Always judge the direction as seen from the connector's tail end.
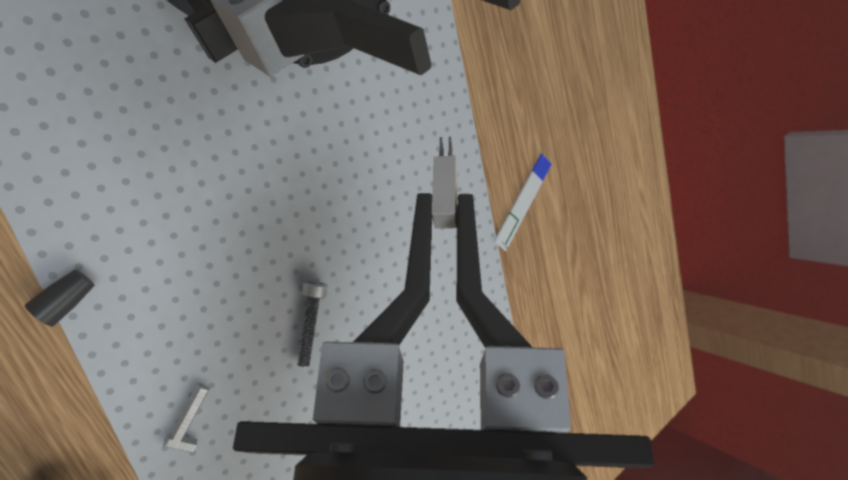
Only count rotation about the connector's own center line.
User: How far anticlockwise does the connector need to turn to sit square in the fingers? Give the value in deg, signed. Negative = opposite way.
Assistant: -5.4
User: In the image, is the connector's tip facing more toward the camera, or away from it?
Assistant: away
